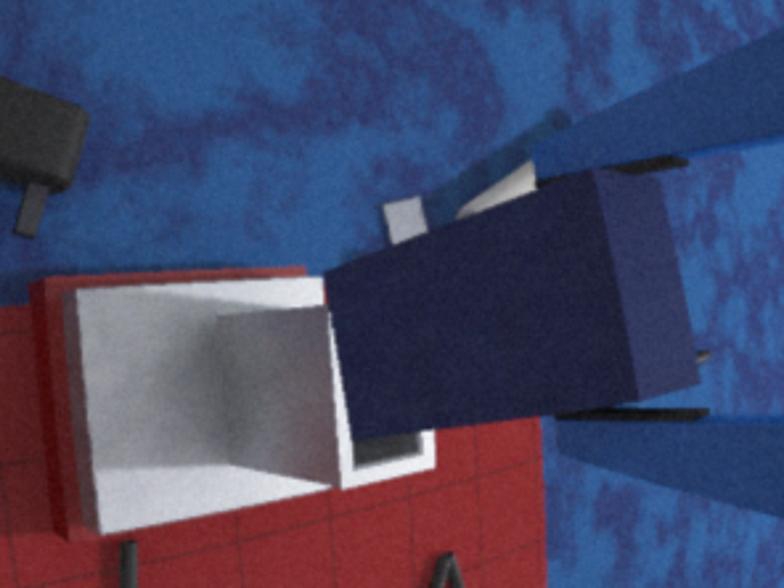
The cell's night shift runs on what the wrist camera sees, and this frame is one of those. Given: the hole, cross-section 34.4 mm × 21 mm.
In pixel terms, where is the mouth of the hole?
[384, 389]

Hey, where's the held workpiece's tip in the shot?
[375, 351]

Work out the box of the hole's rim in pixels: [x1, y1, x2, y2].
[344, 316, 421, 466]

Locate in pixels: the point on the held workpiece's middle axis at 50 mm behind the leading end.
[572, 301]

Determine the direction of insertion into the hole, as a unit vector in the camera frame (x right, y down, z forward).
[-0.53, 0.05, 0.85]

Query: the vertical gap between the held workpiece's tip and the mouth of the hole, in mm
22.2 mm

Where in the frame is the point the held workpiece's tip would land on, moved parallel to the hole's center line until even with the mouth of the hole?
[313, 352]

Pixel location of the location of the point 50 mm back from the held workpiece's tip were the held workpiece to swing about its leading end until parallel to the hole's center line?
[571, 345]

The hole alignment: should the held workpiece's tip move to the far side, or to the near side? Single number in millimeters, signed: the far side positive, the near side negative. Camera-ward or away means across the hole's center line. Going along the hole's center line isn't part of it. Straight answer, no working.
21.3

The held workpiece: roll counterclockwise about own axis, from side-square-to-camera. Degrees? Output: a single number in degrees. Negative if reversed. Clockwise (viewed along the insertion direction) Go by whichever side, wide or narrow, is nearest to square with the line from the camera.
-5

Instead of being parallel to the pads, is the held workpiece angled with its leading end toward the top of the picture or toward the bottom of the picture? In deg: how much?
down, 8°

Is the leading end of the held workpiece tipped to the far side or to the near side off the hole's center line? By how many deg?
near side, 1°

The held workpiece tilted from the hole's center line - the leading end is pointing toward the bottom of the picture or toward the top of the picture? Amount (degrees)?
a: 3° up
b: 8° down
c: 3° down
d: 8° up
b

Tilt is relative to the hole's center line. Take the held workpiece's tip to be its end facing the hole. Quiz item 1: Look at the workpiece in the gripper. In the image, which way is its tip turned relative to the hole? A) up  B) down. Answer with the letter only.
B
